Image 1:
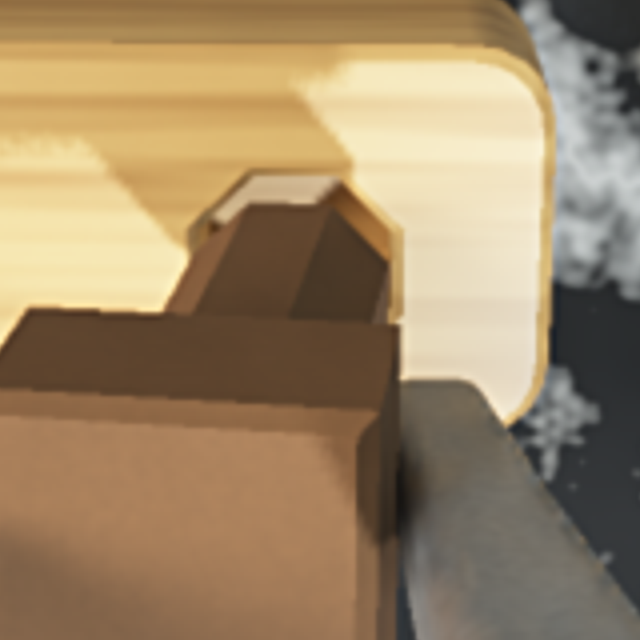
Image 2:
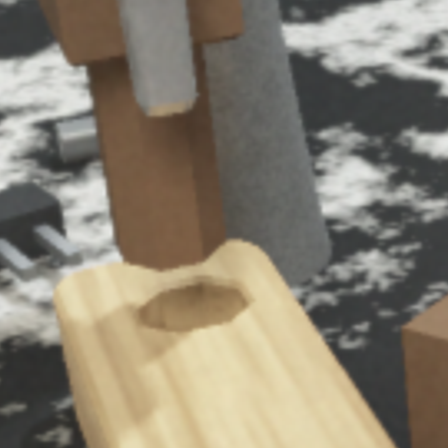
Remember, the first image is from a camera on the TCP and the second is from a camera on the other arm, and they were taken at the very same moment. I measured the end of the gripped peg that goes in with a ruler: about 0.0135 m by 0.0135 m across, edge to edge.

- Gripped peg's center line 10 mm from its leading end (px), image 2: (160,173)
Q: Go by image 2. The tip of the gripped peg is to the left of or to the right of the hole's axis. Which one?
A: Left
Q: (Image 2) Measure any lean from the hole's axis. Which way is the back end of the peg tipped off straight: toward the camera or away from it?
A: The back end is tipped toward the camera.
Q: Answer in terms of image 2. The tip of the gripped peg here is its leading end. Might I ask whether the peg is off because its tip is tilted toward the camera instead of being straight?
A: No
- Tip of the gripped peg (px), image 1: (290,297)
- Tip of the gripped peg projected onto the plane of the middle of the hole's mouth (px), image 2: (180,305)
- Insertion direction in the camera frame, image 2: [0.07, 0.85, 0.52]
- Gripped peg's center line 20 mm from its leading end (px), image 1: (244,410)
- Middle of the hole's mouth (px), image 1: (295,272)
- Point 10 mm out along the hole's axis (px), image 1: (292,321)
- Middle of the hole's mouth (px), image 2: (191,303)
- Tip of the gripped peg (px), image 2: (170,241)
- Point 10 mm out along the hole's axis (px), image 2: (181,234)
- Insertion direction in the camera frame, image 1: [0.06, -0.31, 0.95]
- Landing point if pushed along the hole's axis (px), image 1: (293,252)
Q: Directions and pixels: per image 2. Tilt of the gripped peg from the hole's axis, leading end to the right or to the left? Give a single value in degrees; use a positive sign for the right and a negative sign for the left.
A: -1
